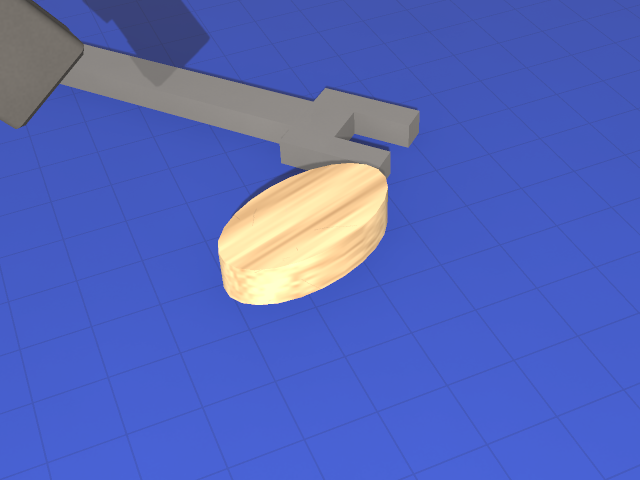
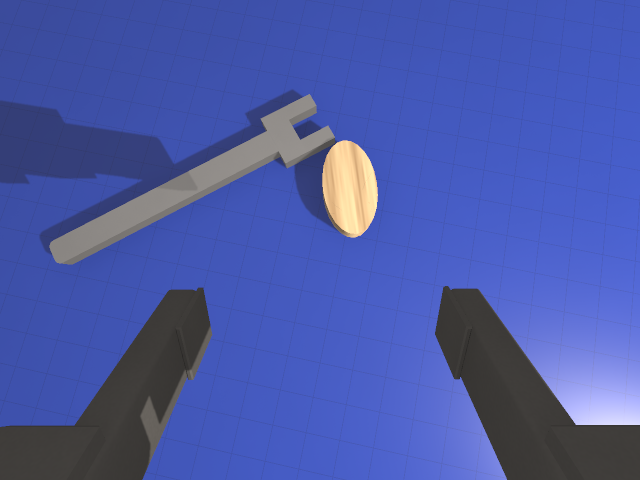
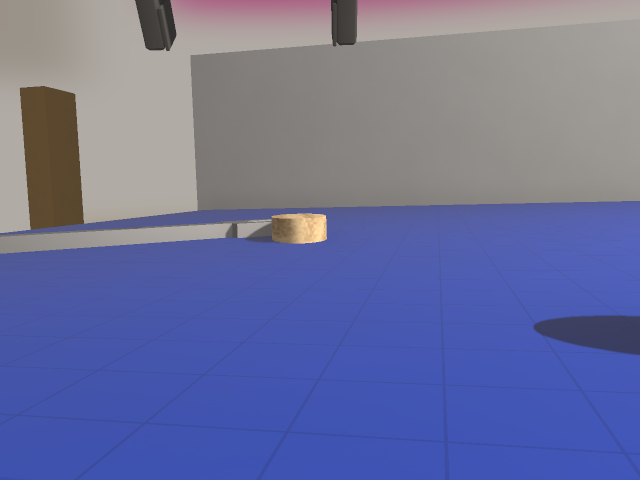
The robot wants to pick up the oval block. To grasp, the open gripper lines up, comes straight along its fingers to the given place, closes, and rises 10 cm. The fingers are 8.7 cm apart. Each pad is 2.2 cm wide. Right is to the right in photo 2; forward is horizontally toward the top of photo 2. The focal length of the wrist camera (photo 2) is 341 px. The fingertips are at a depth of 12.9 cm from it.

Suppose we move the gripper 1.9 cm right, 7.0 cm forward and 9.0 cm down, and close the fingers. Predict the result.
The fingers miss it, and close on air.

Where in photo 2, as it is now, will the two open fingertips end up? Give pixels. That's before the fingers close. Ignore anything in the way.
(286, 196) and (417, 195)
